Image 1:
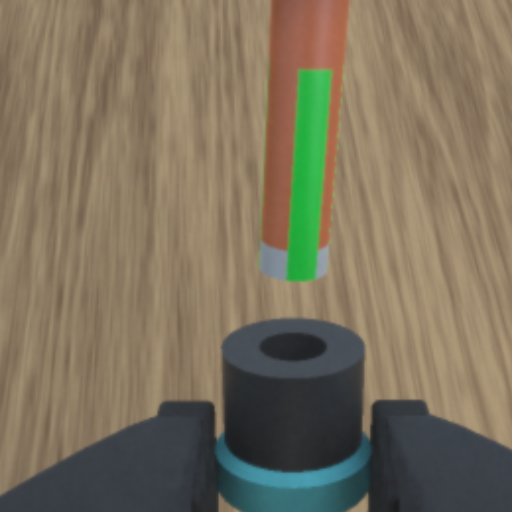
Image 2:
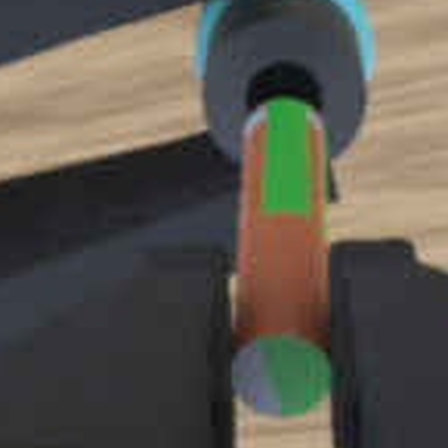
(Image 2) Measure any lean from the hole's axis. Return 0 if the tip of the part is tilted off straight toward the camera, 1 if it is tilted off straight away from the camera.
0
